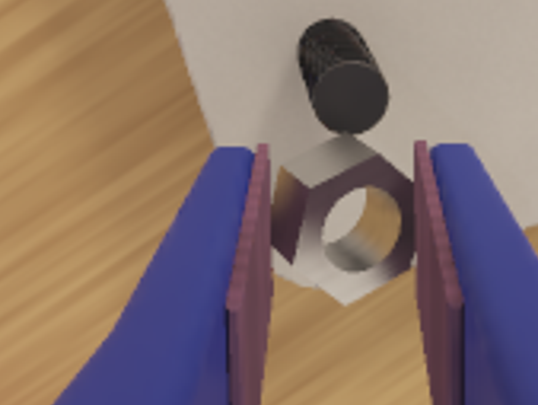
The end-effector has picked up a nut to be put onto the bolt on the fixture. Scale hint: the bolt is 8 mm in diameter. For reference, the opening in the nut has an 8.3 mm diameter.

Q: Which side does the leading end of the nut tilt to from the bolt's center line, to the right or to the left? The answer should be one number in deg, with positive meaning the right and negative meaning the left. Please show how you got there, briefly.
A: Leading end at (328, 203)
10 mm back along its center line: (379, 243)
If it were straight, that would be at (341, 246)
The difference has a component of 36.7 px to the right
At about 11.16 px/mm, that's 36.7 / 11.16 = 3.3 mm
Its tail end leans asin(3.3 / 10) = 19° that way, so its leading end points to the left
Answer: -19
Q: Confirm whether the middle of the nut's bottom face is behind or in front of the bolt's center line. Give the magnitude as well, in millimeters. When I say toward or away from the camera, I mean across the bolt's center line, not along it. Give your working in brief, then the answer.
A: Leading end at (328, 203), bolt at (351, 98)
Gap along the axis ≈ 2.5 mm
Pushed straight on, it lands at (326, 193)
Its miss has a component of 80.7 px away from the viewer
Scale that way ≈ 9.55 px/mm
Offset = 80.7 / 9.55 = 8.5 mm
Answer: 8.5 mm behind
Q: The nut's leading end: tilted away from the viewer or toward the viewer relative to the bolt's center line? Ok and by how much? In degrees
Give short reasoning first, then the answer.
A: Leading end at (328, 203)
10 mm back along its center line: (379, 243)
If it were straight, that would be at (341, 246)
The difference has a component of 13.1 px away from the viewer
At about 10.38 px/mm, that's 13.1 / 10.38 = 1.3 mm
Its tail end leans asin(1.3 / 10) = 7° that way, so its leading end points toward the viewer
Answer: 7° toward
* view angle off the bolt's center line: 19°
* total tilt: 21°
